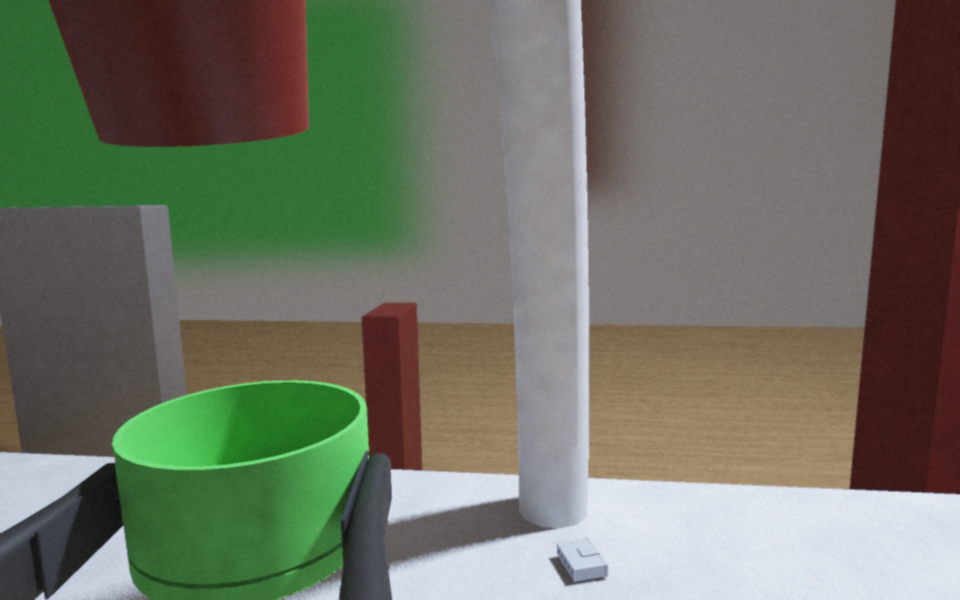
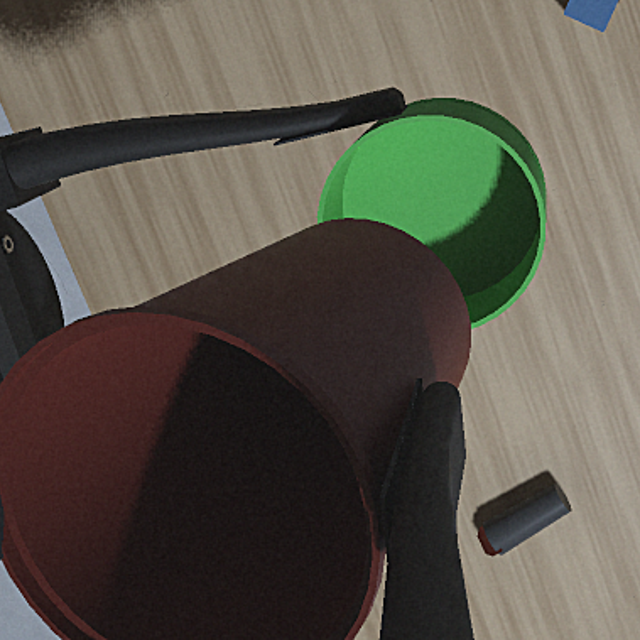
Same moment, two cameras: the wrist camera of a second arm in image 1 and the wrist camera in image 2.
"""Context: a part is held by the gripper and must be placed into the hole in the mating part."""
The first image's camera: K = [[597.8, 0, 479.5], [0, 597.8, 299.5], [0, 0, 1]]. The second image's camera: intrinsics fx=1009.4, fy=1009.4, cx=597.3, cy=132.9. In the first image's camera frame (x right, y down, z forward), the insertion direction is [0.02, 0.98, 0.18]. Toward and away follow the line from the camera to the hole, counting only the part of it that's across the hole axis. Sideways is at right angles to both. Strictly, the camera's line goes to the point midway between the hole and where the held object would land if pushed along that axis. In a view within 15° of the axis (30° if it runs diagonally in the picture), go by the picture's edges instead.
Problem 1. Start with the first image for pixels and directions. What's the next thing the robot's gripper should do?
Tilt the part's rear end 5 degrees right and 12 degrees to the far side, pivoting on its leading end. Then guide it straight in.
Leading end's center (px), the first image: [209, 131]
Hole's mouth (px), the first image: [248, 416]
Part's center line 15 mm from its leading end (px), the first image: [196, 58]
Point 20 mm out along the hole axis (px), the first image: [241, 338]
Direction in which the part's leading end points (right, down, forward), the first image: [0.01, 0.92, 0.40]
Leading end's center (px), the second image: [362, 325]
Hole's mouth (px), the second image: [432, 227]
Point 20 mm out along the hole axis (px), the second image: [422, 250]
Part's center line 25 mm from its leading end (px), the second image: [301, 387]
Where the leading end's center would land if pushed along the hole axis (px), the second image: [411, 228]
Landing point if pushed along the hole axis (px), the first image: [237, 424]
